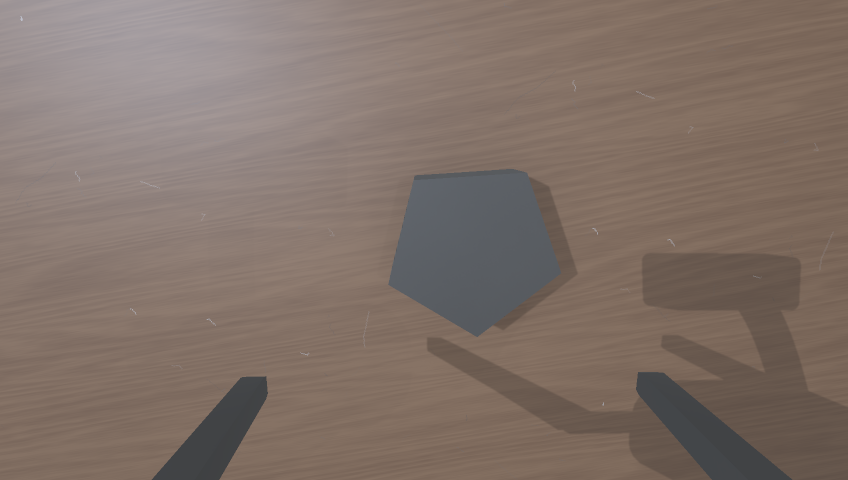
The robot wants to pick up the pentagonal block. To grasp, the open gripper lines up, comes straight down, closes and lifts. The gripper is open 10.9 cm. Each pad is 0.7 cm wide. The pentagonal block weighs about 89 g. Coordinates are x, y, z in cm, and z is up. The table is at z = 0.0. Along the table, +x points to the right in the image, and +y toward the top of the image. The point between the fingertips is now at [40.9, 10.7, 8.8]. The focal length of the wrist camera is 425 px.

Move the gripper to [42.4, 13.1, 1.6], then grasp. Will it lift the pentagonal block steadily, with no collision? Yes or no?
Yes

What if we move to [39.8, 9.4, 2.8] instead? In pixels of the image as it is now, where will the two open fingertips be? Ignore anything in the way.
[292, 336] and [540, 333]

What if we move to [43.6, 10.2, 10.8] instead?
[351, 445] and [781, 439]

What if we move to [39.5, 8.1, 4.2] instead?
[276, 379] and [540, 376]

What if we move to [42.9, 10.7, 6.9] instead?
[345, 353] and [666, 350]
